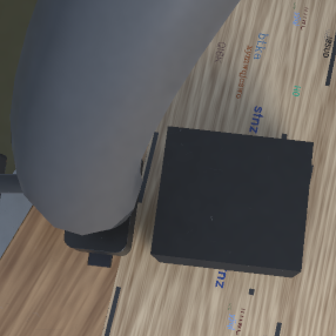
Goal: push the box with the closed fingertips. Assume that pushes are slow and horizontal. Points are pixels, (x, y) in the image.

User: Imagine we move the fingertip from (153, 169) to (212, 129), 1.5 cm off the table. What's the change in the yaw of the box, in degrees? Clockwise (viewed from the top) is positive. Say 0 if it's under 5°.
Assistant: 28
